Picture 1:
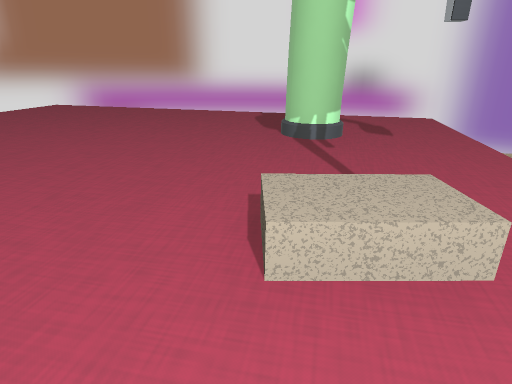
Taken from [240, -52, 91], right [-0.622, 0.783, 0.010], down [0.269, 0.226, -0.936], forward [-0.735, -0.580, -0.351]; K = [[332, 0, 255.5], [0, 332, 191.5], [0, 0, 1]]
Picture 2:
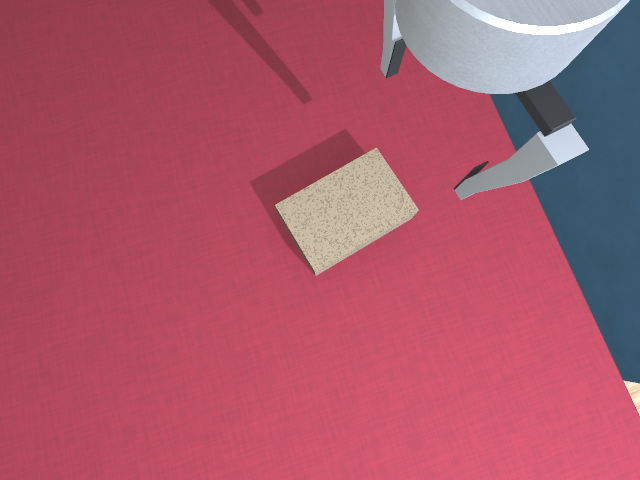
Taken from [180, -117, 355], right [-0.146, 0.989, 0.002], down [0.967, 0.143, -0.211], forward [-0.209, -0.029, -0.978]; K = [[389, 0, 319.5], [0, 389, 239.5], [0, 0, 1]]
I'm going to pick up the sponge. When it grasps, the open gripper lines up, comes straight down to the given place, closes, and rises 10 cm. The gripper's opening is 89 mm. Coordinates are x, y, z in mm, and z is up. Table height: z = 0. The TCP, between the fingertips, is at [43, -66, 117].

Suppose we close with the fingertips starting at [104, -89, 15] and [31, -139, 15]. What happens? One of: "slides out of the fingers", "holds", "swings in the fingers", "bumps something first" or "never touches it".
bumps something first
